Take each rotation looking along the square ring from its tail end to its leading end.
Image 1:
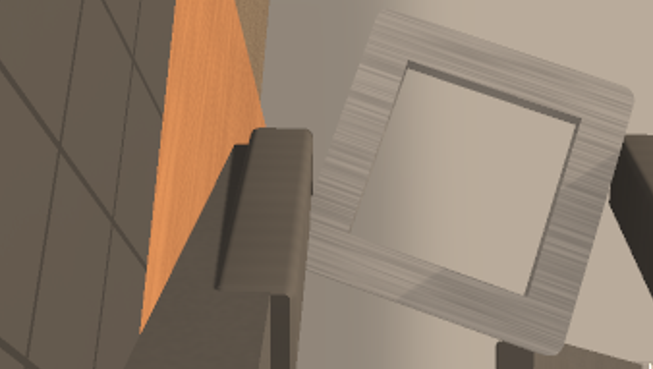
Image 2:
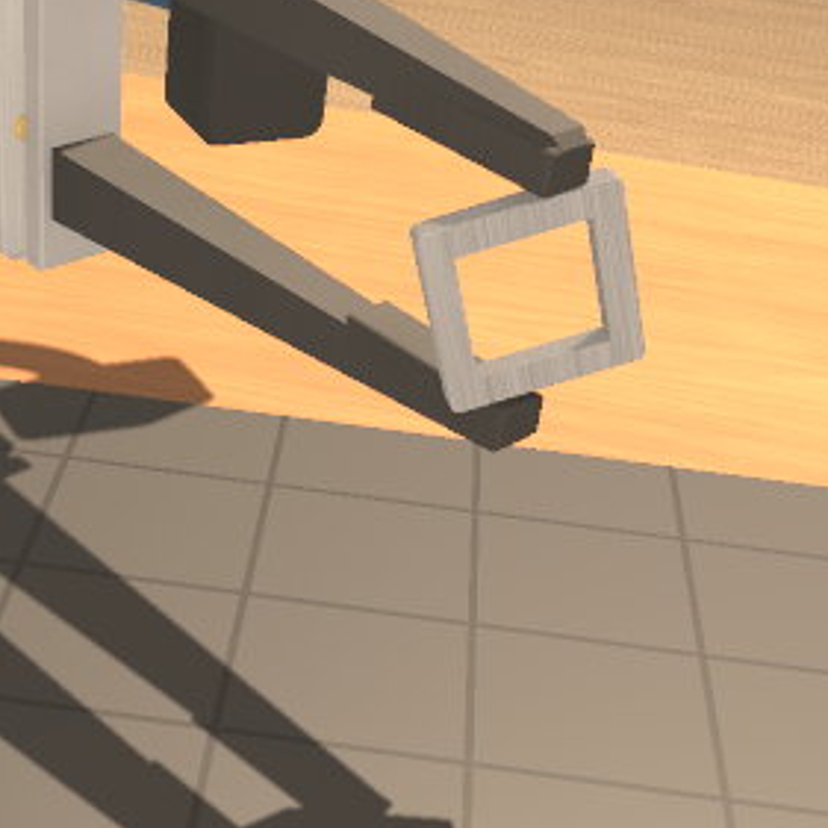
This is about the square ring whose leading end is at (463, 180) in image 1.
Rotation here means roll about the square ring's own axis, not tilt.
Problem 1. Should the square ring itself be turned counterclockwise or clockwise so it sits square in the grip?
Counterclockwise

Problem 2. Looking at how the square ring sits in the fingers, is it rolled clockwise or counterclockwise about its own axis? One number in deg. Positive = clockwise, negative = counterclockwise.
18
